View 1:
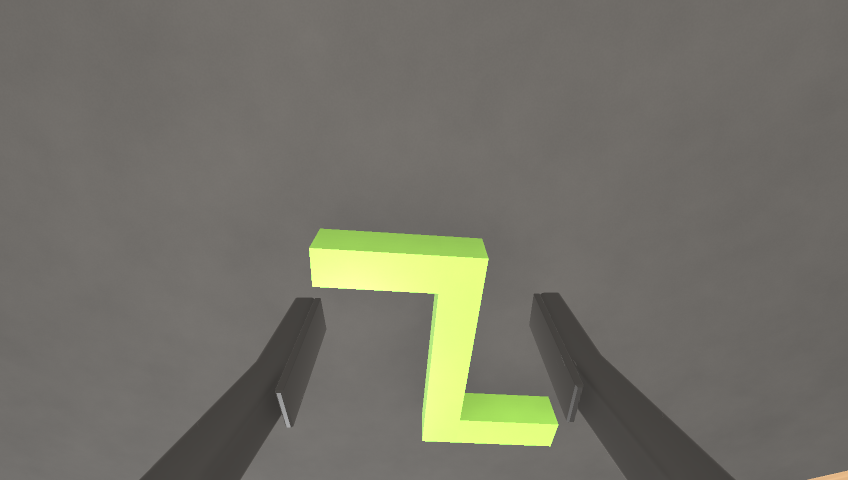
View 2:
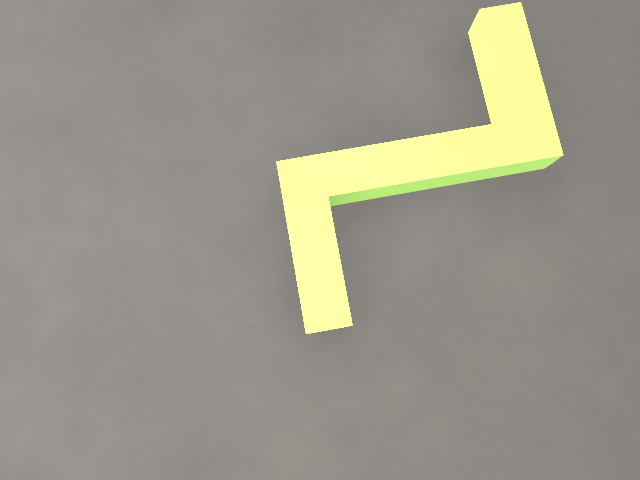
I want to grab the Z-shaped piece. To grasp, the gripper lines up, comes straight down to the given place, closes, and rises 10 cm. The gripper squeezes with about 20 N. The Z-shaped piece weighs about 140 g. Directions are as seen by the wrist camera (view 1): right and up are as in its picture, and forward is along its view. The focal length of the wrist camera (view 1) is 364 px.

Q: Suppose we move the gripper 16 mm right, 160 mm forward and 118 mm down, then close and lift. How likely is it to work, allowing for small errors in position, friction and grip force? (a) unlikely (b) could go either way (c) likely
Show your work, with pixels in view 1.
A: Open fingertips: (405, 429) and (489, 428)
Their height above the table: 11 mm
Way in: a finger hits the Z-shaped piece at (494, 437).
Answer: a

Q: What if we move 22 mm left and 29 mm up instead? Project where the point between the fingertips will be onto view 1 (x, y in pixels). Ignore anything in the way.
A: (353, 216)

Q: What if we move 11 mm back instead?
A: (427, 319)

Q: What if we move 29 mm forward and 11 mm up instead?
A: (426, 267)

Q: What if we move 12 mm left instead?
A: (387, 311)
